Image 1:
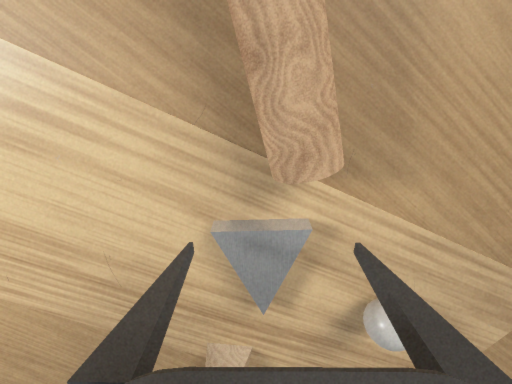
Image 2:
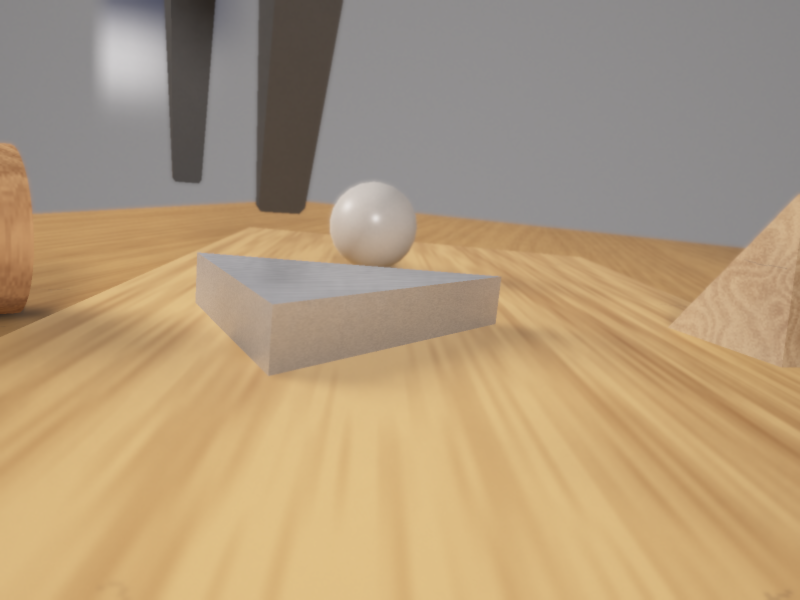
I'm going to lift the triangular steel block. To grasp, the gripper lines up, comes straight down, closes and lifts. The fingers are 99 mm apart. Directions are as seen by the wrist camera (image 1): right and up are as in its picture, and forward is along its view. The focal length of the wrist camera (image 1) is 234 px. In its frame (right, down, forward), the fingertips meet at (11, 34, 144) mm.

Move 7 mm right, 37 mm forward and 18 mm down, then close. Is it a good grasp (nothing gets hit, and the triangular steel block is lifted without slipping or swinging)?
Yes

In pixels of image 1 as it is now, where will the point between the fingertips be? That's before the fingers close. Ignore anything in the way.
(278, 259)

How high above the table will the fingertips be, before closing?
8 mm
